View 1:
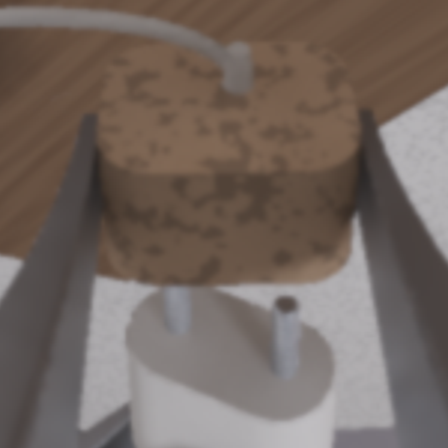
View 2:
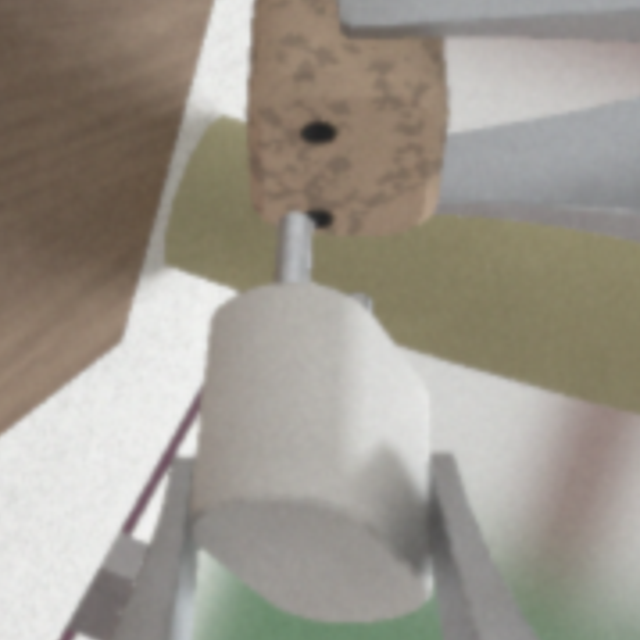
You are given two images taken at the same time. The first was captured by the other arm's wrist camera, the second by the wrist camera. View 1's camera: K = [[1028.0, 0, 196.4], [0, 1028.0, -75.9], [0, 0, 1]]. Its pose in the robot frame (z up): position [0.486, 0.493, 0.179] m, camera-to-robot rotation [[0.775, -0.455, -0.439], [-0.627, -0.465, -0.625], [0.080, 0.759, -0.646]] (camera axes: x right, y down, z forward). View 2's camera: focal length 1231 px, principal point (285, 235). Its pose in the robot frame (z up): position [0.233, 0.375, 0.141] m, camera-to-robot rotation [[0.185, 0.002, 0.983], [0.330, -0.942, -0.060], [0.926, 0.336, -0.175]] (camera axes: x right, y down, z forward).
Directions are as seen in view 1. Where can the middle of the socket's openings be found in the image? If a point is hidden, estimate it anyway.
(239, 202)
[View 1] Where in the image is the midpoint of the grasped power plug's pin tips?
(229, 282)
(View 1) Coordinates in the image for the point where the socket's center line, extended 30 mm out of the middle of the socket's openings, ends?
(239, 338)
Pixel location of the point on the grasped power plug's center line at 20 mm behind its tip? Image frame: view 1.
(229, 364)
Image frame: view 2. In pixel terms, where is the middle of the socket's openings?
(318, 178)
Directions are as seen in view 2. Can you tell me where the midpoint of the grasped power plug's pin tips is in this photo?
(326, 261)
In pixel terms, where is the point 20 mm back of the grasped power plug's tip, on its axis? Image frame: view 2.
(321, 393)
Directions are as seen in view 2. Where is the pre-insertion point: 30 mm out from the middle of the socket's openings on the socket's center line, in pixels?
(315, 360)
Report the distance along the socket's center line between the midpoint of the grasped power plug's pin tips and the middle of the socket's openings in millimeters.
16 mm
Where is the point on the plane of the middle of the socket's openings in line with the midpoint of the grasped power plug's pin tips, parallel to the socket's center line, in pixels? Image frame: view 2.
(327, 171)
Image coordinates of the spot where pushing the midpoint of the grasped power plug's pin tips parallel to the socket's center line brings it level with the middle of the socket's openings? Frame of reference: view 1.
(229, 209)
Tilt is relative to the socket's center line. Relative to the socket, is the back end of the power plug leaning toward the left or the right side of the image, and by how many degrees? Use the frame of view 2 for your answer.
Toward the left side, 1.7 degrees
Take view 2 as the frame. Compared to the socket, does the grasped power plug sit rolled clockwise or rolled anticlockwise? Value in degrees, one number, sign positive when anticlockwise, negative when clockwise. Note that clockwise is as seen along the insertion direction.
+25.8
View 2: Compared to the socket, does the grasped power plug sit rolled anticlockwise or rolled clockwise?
anticlockwise
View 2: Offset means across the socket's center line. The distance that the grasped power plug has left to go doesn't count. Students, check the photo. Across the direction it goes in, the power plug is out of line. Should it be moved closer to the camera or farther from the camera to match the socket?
Farther
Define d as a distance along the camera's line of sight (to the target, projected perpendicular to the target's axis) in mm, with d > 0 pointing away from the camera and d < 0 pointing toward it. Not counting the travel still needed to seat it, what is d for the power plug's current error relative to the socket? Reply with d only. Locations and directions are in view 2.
-1
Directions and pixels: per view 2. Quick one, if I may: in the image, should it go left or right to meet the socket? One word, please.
left
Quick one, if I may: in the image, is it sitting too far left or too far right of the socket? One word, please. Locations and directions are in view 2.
right
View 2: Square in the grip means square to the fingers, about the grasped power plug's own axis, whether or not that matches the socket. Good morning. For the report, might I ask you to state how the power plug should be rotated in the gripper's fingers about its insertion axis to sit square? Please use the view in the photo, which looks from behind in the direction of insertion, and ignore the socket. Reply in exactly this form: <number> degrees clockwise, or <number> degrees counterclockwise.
25.7 degrees clockwise
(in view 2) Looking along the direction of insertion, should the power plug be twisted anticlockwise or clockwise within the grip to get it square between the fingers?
clockwise
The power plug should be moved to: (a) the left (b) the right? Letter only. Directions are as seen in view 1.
b
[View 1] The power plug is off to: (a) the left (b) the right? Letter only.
a
